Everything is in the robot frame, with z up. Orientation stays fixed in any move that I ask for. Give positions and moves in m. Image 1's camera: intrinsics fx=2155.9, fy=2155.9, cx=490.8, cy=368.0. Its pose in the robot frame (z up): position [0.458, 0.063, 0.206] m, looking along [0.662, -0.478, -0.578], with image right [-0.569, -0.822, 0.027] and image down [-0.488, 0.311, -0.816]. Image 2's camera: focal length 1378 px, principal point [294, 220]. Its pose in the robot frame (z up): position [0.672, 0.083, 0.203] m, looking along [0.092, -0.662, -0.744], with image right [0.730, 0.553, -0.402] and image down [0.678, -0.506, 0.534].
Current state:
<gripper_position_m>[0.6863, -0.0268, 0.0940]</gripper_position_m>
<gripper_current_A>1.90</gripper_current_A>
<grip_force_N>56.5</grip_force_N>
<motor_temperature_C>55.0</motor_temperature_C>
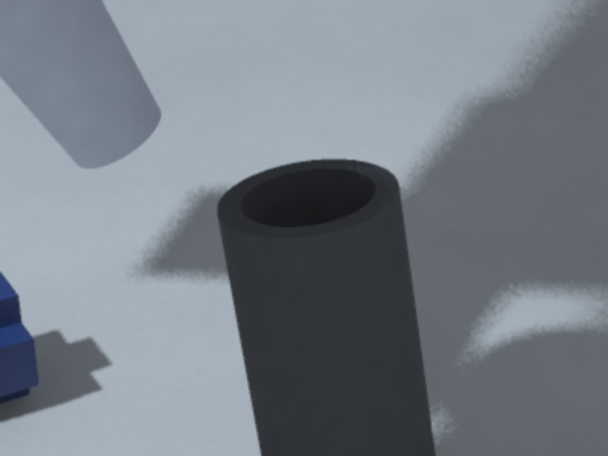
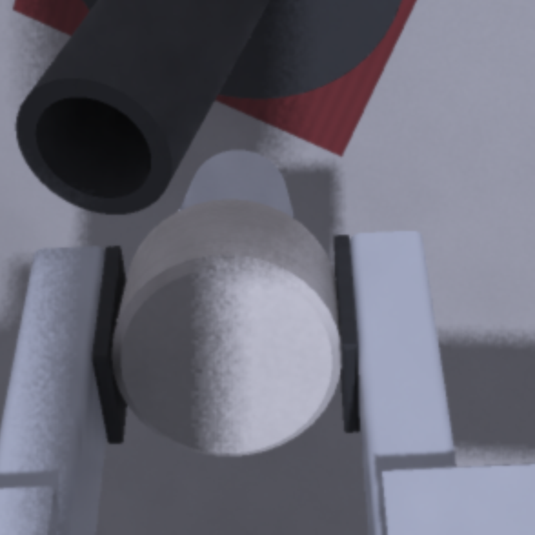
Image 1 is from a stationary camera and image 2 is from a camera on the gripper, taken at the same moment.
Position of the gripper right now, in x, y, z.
[0.6863, -0.0268, 0.0940]
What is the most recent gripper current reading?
1.90 A
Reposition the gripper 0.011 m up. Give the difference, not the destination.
[0.0000, 0.0000, 0.0110]
